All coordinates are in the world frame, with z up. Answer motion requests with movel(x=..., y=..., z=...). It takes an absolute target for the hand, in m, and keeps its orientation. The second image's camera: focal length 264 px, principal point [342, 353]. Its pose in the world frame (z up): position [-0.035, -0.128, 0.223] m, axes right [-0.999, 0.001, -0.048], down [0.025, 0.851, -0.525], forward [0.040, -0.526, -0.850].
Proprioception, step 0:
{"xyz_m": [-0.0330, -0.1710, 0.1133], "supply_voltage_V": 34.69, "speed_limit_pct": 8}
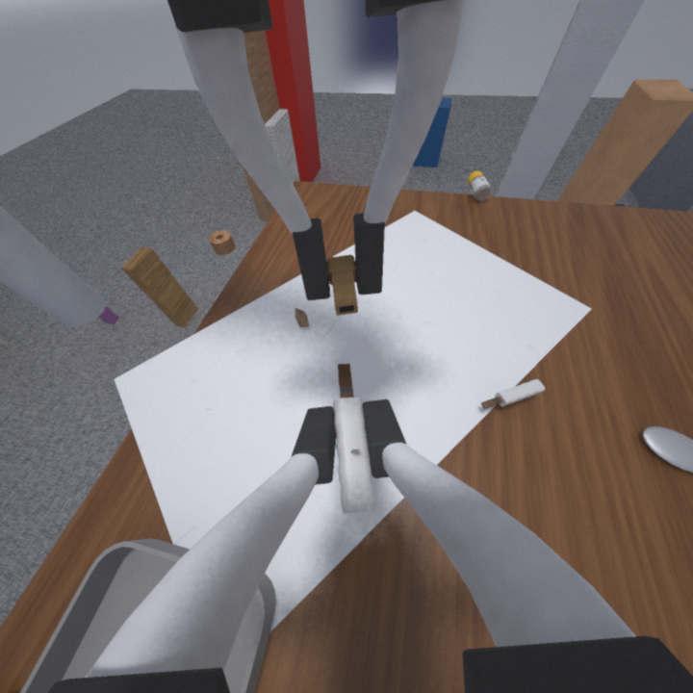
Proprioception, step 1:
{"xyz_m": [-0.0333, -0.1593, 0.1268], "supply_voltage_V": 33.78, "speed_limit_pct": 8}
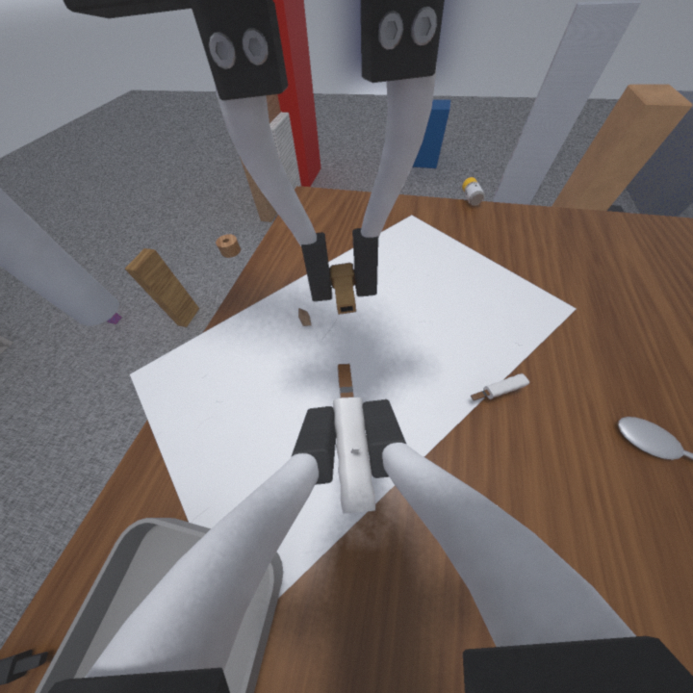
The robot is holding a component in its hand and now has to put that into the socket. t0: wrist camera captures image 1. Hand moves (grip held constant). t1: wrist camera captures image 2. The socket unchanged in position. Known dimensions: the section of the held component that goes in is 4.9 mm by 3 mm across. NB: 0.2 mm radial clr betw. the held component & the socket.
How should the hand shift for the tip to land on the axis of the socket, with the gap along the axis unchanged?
movel(x=-0.0373, y=-0.1597, z=0.1267)
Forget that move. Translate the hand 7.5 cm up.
movel(x=-0.0333, y=-0.1593, z=0.2018)
